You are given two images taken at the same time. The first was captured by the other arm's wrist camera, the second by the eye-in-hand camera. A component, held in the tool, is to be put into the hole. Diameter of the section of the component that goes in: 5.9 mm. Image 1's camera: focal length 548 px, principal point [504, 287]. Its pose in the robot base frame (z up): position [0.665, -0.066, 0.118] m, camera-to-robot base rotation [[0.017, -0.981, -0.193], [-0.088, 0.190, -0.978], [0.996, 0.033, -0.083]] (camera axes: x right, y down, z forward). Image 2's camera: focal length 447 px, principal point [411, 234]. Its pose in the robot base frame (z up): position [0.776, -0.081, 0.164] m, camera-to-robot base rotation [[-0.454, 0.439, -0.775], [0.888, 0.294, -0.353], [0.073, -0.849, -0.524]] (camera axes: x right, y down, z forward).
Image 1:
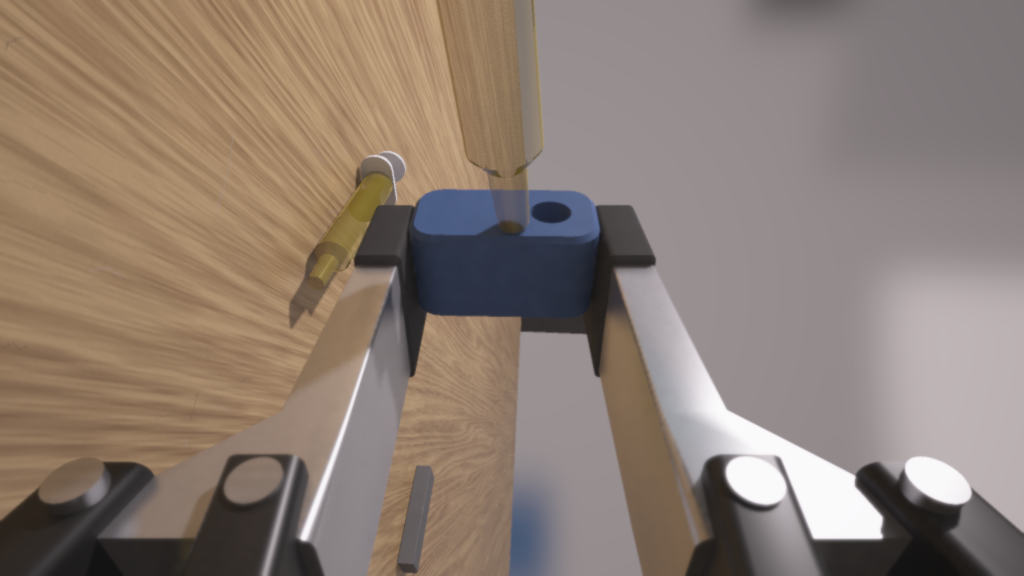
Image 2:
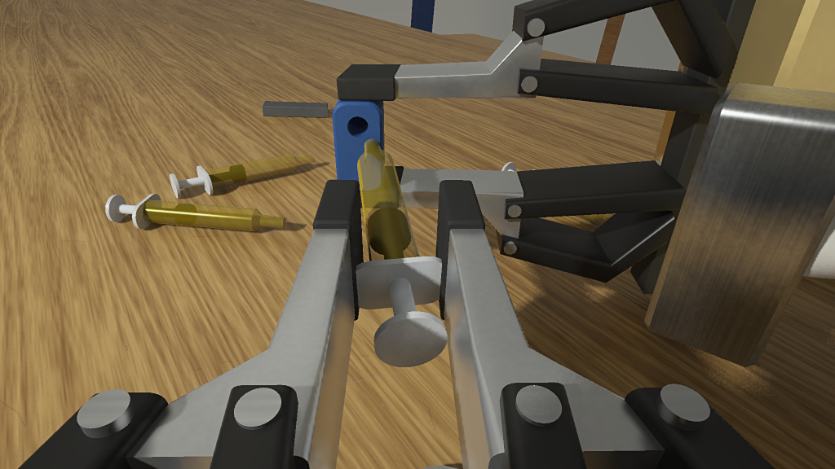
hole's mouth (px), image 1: [550, 212]
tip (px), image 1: [514, 223]
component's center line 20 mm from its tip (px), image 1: [498, 104]
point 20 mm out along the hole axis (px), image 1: [558, 87]
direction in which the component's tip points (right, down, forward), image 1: [0.11, 0.68, 0.73]
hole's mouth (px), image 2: [357, 127]
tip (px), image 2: [371, 145]
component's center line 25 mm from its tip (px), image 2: [379, 184]
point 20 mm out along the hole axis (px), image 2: [352, 148]
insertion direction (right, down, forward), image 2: [-0.03, -0.51, 0.86]
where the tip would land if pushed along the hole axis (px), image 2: [371, 145]
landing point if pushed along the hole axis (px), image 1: [514, 225]
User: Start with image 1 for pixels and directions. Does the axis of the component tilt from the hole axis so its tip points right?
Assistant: yes
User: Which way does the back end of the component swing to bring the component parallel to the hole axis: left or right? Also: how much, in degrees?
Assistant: right, 6 degrees
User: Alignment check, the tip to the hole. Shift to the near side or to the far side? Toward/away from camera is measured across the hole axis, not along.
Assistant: far side
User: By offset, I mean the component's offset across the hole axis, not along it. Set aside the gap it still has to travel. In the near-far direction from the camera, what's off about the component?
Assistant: It's too near the camera.
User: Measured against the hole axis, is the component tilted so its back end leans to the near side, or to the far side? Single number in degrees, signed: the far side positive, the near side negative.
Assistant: -8
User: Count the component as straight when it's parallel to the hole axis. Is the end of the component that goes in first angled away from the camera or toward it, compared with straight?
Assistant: away
